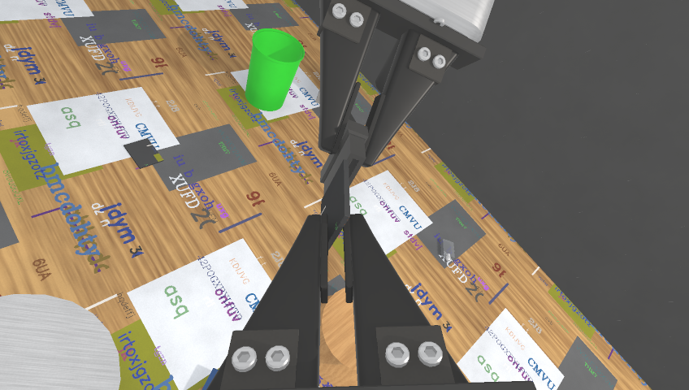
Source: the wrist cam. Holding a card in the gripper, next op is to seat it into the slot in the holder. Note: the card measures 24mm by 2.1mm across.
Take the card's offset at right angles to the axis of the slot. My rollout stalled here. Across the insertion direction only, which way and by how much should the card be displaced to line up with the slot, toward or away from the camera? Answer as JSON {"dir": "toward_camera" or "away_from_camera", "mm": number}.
{"dir": "away_from_camera", "mm": 1.0}
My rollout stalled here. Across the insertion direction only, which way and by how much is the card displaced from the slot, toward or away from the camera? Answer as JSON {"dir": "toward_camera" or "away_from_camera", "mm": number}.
{"dir": "toward_camera", "mm": 1.0}
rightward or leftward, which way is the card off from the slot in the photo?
leftward
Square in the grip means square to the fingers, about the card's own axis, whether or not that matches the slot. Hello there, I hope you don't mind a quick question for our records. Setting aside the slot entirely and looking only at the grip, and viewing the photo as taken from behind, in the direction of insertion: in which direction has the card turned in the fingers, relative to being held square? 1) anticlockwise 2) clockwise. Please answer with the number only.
2
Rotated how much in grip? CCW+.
-24°
